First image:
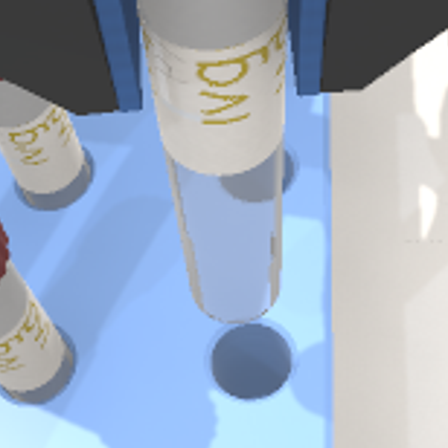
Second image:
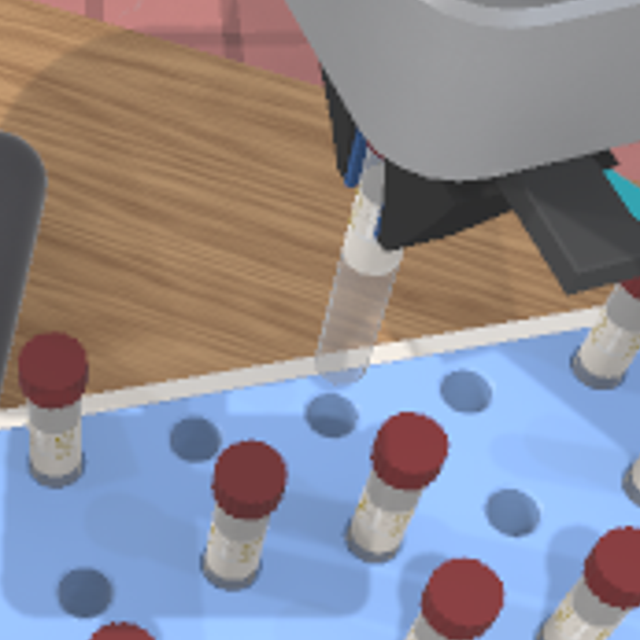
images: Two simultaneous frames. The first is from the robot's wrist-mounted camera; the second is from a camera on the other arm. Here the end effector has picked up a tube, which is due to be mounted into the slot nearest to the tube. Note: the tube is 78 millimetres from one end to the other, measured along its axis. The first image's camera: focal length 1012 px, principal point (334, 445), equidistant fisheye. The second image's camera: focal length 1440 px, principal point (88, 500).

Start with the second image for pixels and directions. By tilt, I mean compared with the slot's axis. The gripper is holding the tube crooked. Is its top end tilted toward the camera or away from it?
away

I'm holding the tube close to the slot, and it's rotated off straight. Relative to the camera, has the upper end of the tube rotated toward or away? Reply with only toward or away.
away

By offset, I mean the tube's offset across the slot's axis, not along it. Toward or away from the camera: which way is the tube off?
Toward the camera

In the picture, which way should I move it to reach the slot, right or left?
right

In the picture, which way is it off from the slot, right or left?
left
